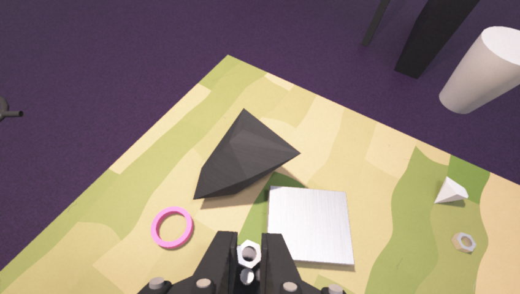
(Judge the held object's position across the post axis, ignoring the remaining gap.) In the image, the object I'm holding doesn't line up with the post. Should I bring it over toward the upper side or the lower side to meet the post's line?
lower
